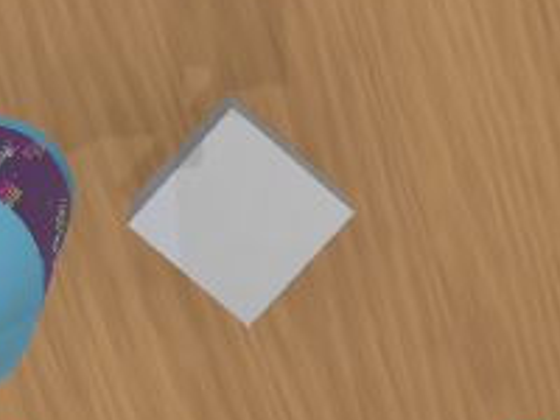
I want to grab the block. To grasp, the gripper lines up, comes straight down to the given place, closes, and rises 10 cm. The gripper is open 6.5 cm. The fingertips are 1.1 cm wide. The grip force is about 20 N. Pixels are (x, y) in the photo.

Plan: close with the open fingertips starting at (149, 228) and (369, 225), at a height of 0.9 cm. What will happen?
A finger hits the block on the way in.
